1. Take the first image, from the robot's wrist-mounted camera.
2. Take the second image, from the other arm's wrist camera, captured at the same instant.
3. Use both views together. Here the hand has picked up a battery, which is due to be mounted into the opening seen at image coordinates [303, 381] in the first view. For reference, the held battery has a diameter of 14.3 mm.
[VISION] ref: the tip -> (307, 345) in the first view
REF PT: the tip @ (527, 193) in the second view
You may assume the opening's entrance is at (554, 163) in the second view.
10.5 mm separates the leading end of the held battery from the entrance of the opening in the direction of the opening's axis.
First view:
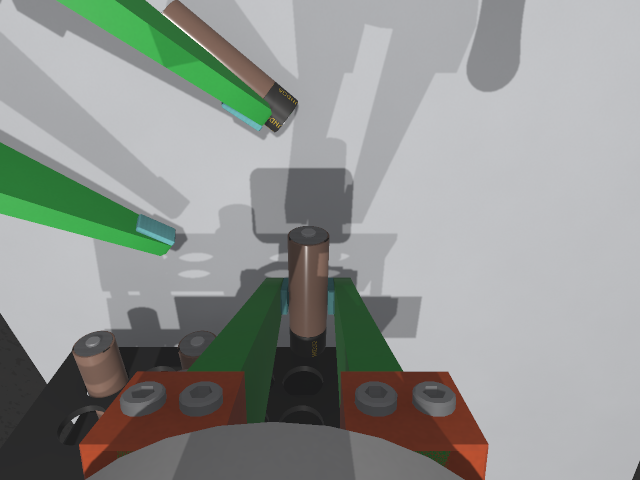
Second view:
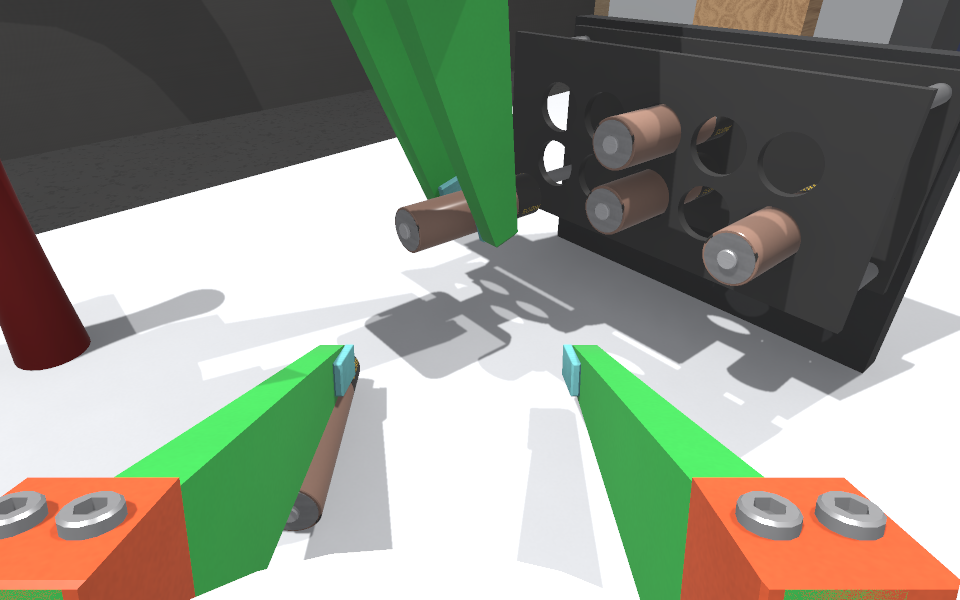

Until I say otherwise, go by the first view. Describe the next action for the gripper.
Move the battery 2.3 mm left and 8.9 mm towards the camera. Then guide it straight in.
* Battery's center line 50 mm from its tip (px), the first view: (308, 234)
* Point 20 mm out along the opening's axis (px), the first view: (301, 343)
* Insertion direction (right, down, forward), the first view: [0.00, 0.87, 0.49]
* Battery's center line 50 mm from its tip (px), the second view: (406, 230)
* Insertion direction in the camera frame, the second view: [0.77, -0.32, 0.55]
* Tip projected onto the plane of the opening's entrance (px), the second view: (548, 186)
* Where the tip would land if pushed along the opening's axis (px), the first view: (308, 364)

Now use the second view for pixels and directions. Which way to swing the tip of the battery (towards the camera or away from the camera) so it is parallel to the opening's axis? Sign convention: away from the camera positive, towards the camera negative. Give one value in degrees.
1

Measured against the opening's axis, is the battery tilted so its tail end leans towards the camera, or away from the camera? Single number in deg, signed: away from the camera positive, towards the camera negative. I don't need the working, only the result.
1
